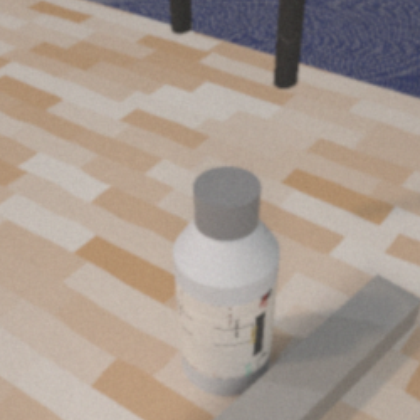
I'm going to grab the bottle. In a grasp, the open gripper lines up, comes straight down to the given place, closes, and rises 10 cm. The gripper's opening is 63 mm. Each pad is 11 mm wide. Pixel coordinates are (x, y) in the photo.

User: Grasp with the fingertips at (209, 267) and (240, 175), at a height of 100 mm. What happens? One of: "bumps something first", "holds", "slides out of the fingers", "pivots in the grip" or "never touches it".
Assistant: holds
